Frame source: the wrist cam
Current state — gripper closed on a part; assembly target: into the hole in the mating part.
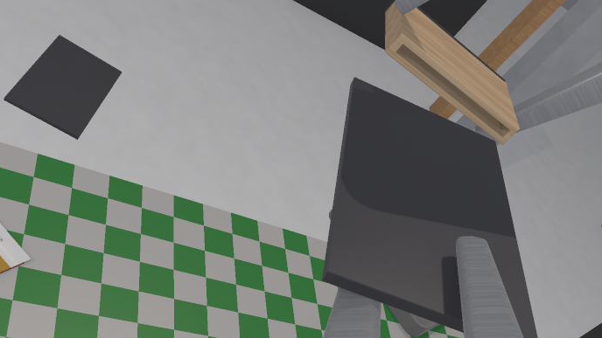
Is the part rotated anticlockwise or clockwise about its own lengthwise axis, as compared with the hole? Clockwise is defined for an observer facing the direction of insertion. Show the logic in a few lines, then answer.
Across its tip, its midline runs from [352, 80] to [493, 144]
Matched to the hole, that would run from [362, 65] to [481, 157]
So it's rolled about 14° anticlockwise
Answer: anticlockwise

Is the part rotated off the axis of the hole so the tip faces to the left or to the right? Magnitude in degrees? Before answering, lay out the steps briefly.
Tip at [424, 113]
50 mm back along its center line: [429, 206]
If it were straight, that would be at [433, 209]
The difference has a component of 3.0 px to the left
At about 3.97 px/mm, that's 3.0 / 3.97 = 0.8 mm
Its rear end leans asin(0.8 / 50) = 1° that way, so its tip points to the right
Answer: right, 1 degree

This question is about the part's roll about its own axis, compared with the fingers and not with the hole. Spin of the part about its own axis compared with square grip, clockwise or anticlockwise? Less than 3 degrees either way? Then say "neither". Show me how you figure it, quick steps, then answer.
Across its tip, its midline runs from [352, 80] to [493, 144]
Square in the fingers, that would run from [345, 115] to [504, 110]
So it's rolled about 29° clockwise
Answer: clockwise

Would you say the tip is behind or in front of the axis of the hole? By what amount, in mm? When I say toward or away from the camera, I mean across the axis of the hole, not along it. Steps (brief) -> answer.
Tip at [424, 113], hole at [455, 92]
Gap along the axis ≈ 22.5 mm
Pushed straight in, it lands at [422, 81]
Its miss has a component of 16.0 px toward the viewer
Scale that way ≈ 2.66 px/mm
Offset = 16.0 / 2.66 = 6.0 mm
Answer: in front, 6.0 mm

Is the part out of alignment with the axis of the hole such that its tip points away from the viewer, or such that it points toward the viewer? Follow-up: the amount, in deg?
away, 1 degree

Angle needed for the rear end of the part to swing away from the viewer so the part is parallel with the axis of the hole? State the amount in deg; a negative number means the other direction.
1

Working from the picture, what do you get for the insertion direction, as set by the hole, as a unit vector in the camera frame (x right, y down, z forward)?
[-0.02, -0.59, 0.81]

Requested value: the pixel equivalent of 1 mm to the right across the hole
2.9

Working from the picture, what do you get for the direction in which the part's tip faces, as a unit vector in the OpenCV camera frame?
[0.00, -0.58, 0.81]

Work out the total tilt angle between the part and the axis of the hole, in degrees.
1 degree
